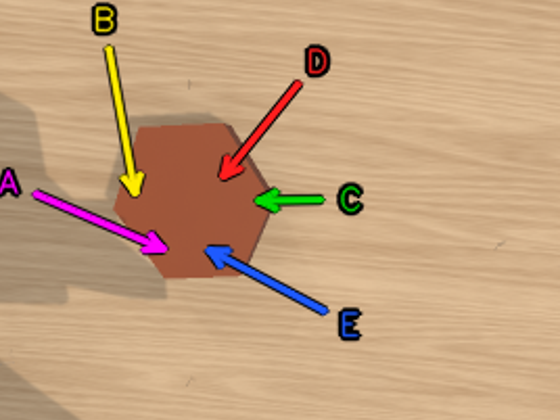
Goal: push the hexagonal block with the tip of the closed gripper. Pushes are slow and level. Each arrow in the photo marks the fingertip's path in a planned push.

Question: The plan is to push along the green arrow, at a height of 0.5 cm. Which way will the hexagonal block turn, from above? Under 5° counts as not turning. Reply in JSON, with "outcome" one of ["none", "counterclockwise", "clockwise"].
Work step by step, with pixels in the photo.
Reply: The push goes from [321, 199] to [259, 200].
In the photo, it goes mostly left.
The center of mass is at [197, 204].
The push's line passes through the center of mass.
Pushing left, through the center of mass, slides it with almost no turn.
Answer: {"outcome": "none"}
